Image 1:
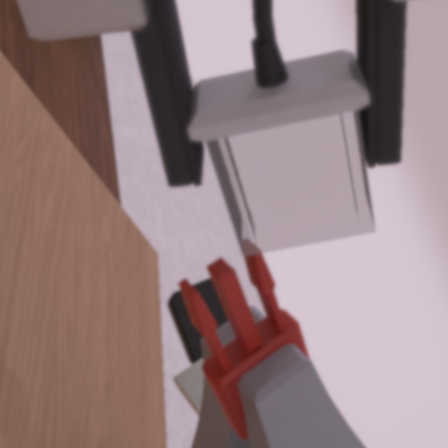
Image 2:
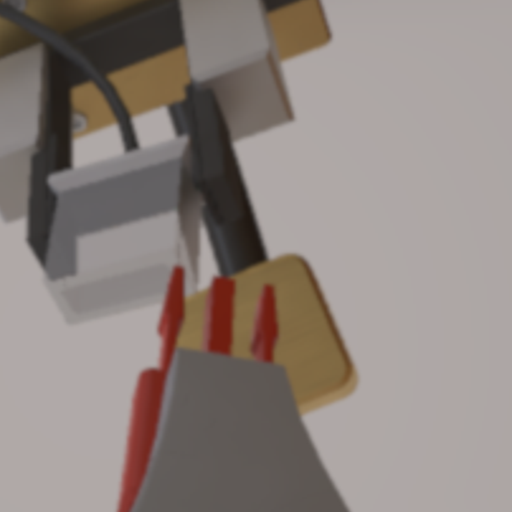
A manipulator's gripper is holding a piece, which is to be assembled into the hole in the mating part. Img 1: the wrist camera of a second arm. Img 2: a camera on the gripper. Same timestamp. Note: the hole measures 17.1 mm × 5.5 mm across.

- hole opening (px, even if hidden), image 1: (306, 226)
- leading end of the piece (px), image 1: (219, 266)
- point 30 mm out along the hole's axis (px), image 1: (333, 343)
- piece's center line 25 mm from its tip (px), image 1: (254, 353)
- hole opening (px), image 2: (119, 289)
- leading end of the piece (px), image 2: (220, 287)
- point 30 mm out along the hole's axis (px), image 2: (101, 443)
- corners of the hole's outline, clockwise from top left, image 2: (60, 290), (166, 262), (179, 289), (75, 315)
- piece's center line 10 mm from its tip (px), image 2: (217, 335)
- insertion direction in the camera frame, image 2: [0.08, -0.71, 0.70]
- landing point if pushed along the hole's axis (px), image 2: (221, 263)
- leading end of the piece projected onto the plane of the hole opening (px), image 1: (211, 244)
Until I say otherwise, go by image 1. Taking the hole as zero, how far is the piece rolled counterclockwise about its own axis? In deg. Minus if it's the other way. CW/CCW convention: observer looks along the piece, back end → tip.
-33
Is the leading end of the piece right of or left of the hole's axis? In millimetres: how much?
left, 15.8 mm
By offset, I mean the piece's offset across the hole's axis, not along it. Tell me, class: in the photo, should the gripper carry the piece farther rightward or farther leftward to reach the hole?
It should carry it farther rightward.
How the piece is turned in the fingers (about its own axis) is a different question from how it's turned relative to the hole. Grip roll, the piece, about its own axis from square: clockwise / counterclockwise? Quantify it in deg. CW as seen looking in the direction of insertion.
0°
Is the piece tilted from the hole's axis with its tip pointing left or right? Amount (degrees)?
left, 1°
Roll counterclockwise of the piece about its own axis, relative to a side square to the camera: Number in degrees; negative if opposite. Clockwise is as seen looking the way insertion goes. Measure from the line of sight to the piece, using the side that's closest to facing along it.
-17
